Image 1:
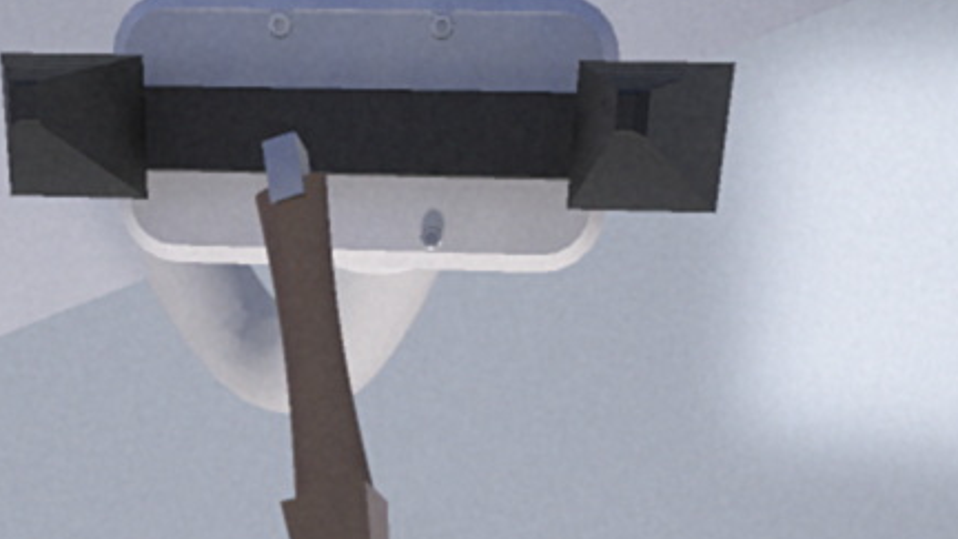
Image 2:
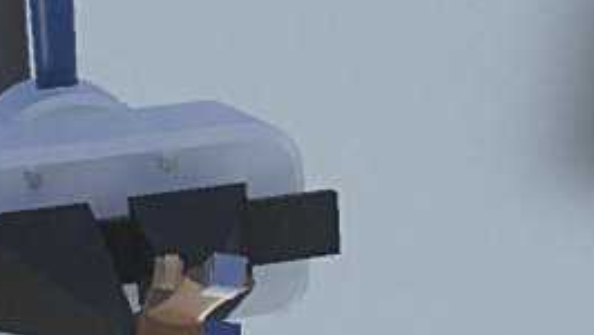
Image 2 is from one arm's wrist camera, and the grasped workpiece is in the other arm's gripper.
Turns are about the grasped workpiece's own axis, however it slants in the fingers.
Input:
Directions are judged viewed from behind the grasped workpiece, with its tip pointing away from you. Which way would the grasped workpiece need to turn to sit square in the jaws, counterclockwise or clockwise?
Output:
Clockwise
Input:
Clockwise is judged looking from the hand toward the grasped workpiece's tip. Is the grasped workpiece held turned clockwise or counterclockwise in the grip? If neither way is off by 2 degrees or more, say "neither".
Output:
Counterclockwise
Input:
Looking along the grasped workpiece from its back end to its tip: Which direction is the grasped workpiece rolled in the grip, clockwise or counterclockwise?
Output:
Counterclockwise
